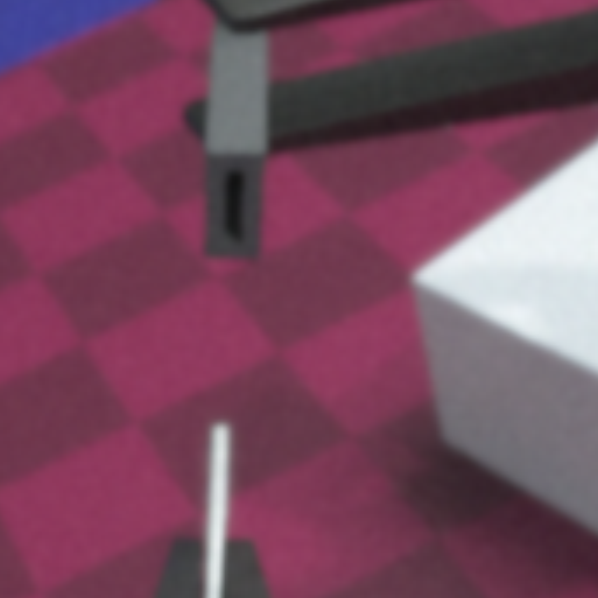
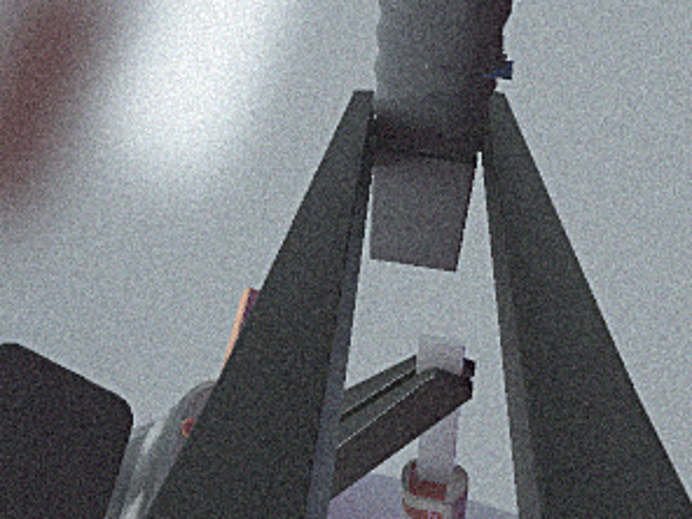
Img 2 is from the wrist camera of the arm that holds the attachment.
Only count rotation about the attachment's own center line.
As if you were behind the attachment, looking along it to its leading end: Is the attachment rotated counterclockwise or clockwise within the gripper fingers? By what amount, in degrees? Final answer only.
7 degrees clockwise

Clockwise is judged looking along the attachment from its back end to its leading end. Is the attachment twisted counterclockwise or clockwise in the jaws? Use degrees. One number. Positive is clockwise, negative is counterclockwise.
+7

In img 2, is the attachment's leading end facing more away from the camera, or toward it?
away

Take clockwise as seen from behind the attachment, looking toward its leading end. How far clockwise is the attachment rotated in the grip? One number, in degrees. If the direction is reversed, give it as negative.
+7

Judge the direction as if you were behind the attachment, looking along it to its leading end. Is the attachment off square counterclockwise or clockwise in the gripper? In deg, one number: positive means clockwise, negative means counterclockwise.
+7
